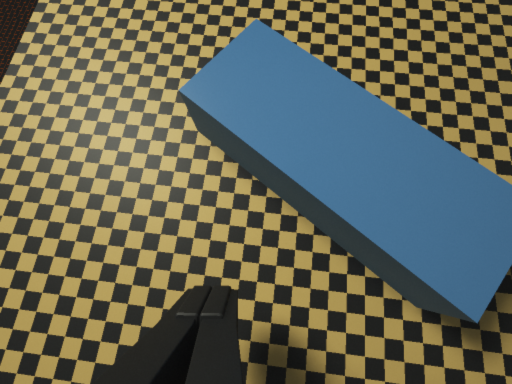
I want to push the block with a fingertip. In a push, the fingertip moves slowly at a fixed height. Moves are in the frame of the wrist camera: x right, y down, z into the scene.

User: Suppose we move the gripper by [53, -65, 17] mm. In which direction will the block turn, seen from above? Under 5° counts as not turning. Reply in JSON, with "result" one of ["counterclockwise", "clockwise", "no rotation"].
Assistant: {"result": "no rotation"}

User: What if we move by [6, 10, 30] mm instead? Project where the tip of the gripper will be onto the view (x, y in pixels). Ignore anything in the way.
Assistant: [235, 310]

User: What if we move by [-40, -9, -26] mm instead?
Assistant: [55, 333]

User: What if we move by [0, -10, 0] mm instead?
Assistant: [212, 294]

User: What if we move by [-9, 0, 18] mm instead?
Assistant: [199, 298]
